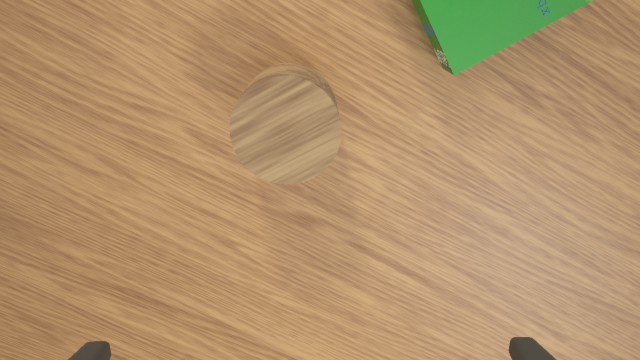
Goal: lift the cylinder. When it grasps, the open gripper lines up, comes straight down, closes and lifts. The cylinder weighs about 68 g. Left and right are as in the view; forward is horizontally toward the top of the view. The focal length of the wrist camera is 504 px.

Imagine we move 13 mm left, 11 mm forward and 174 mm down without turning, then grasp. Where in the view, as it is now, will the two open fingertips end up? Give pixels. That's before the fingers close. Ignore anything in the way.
[203, 113] and [366, 112]

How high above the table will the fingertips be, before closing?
27 mm

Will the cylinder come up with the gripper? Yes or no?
Yes
